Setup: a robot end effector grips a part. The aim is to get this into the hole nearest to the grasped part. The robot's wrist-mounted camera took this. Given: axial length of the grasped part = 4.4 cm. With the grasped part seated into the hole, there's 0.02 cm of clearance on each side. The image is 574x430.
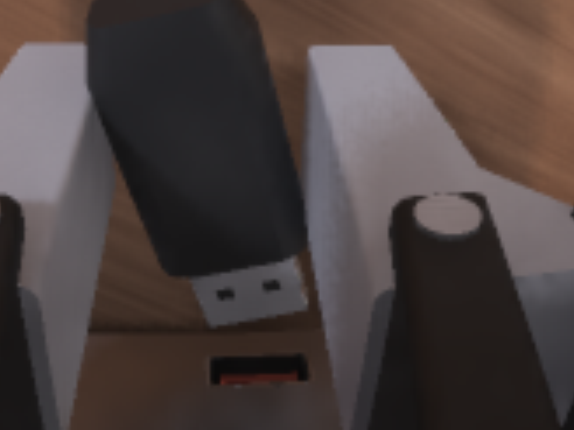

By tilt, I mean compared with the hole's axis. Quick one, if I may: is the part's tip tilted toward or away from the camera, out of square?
Away

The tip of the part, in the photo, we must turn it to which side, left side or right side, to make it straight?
left

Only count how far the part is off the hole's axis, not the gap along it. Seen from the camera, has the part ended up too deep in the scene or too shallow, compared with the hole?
Too deep
